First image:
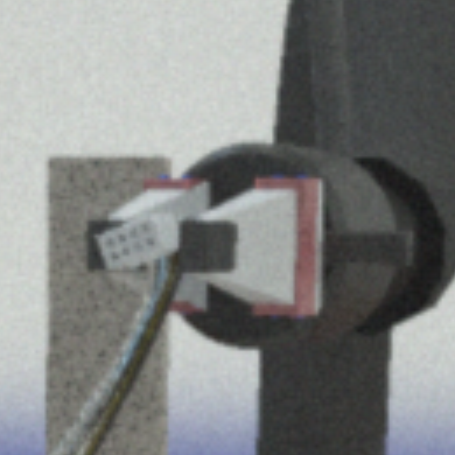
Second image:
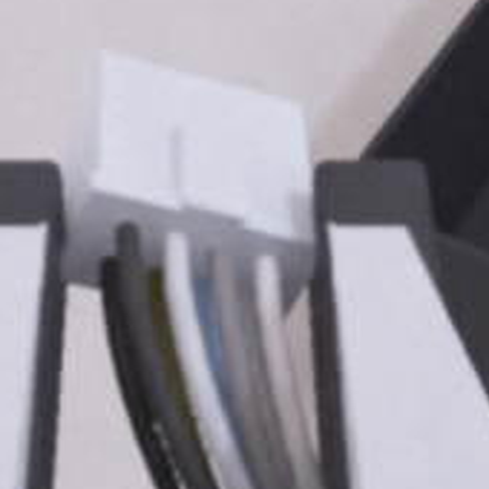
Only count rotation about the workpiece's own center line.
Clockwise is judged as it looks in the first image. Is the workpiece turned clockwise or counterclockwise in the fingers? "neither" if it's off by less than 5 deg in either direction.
counterclockwise
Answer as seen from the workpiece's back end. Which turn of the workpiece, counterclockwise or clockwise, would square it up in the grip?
counterclockwise
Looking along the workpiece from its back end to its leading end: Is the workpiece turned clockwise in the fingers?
yes
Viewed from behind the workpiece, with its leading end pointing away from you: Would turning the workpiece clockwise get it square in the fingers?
no
